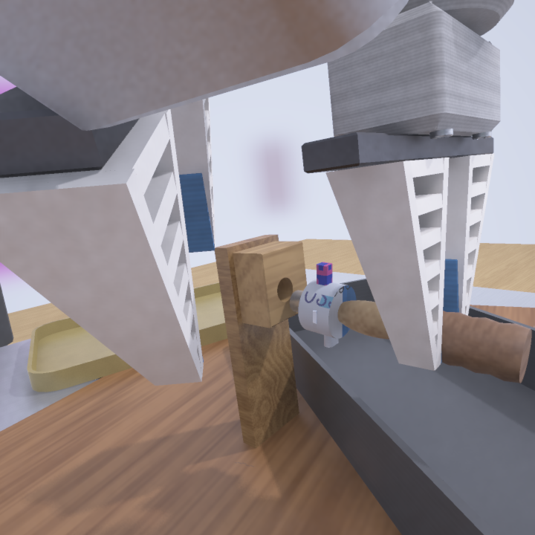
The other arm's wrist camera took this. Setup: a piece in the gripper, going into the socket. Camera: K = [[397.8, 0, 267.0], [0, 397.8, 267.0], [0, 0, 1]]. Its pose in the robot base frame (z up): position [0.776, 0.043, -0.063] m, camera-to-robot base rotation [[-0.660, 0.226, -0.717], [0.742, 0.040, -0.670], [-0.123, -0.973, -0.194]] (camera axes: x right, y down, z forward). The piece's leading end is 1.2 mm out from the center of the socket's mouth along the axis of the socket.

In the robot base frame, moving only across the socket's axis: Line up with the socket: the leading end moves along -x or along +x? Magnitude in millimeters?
+x, 4.1 mm
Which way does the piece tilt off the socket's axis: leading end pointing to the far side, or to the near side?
Near side
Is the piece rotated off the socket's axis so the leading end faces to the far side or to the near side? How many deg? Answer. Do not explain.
Near side, 2.5°
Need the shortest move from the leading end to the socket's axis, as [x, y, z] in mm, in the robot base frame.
[4.1, 0.0, 5.4]
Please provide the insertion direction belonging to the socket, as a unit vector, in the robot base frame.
[0.00, -1.00, 0.00]
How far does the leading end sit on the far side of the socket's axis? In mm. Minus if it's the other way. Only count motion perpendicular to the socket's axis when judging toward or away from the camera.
5.7
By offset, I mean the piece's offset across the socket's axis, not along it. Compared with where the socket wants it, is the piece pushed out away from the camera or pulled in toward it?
Pushed out
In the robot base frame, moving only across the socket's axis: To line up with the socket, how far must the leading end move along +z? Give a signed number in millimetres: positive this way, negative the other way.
5.4
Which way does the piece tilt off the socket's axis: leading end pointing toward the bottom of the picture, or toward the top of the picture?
Up
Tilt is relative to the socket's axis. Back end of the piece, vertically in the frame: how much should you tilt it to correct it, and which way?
5.5°, up
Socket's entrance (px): x=285, y=289
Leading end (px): x=295, y=300
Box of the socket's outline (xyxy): [277, 277, 292, 301]
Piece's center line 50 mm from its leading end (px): x=425, y=331
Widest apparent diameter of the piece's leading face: 20 px
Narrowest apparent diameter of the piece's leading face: 12 px
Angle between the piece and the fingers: 96.0°
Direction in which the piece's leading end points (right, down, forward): [-0.76, -0.14, 0.64]
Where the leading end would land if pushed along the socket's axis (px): x=293, y=300
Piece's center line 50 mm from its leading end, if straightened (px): x=425, y=316
